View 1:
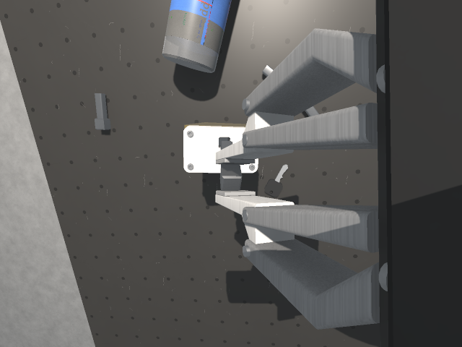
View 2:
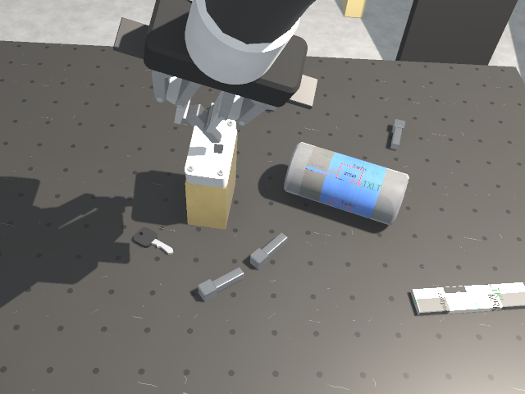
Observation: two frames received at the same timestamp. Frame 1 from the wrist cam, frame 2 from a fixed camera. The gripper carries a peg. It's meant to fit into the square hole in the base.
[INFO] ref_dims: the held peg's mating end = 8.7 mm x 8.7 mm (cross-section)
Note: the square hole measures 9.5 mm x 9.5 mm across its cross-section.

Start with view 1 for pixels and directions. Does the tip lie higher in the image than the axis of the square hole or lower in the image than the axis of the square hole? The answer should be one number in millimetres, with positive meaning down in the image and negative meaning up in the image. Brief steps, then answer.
Tip at [226, 145], square hole at [224, 142]
Gap along the axis ≈ 16.4 mm
Pushed straight in, it lands at [224, 143]
Its miss has a component of 0.2 px down in the image
Scale that way ≈ 1.22 px/mm
Offset = 0.2 / 1.22 = 0.2 mm
Answer: 0.2
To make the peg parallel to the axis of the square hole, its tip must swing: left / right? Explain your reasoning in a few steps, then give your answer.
Tip at [226, 145]
30 mm back along its center line: [229, 171]
If it were straight, that would be at [231, 152]
The difference has a component of 1.4 px left
At about 1.55 px/mm, that's 1.4 / 1.55 = 0.9 mm
Its tail end leans asin(0.9 / 30) = 2° that way, so its tip points right
Answer: left
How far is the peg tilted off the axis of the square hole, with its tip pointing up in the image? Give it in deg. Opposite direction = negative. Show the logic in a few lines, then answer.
Tip at [226, 145]
30 mm back along its center line: [229, 171]
If it were straight, that would be at [231, 152]
The difference has a component of 20.0 px down in the image
At about 1.53 px/mm, that's 20.0 / 1.53 = 13.1 mm
Its tail end leans asin(13.1 / 30) = 26° that way, so its tip points up in the image
Answer: 26
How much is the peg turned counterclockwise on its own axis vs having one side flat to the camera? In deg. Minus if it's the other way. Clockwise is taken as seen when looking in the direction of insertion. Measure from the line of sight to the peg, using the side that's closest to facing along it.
-10
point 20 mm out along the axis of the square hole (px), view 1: [227, 146]
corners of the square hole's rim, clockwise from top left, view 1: [218, 136], [230, 137], [229, 148], [218, 148]
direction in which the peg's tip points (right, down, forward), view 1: [-0.09, -0.65, 0.76]
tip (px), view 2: [216, 139]
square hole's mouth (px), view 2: [217, 148]
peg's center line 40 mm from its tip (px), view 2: [193, 112]
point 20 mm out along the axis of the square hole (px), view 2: [216, 136]
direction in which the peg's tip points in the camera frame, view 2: [0.40, 0.45, 0.80]
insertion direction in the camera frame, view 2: [-0.03, 0.42, 0.90]
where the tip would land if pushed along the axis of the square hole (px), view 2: [217, 148]
